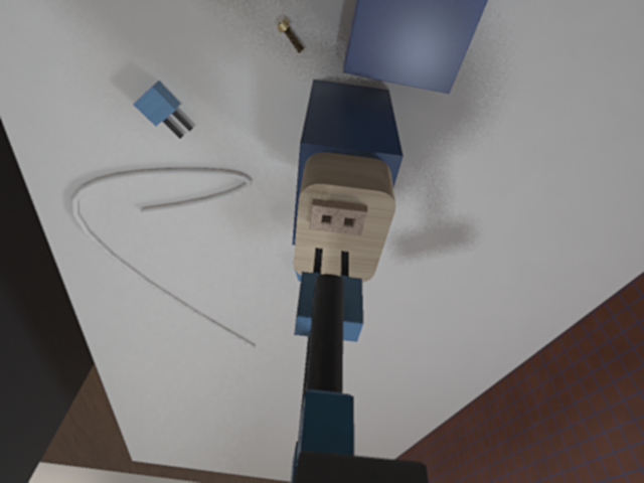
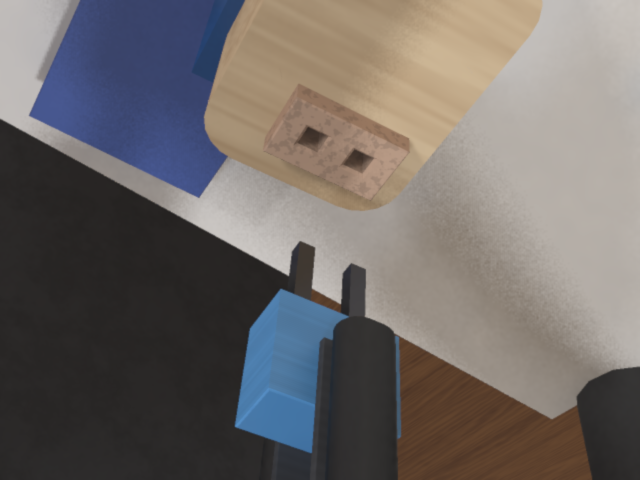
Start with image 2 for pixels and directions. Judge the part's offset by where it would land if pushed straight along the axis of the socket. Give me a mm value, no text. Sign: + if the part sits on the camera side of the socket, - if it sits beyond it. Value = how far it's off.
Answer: -6

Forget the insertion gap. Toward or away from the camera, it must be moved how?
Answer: Toward the camera

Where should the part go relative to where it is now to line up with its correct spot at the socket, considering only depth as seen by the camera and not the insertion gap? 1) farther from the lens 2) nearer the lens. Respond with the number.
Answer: 2
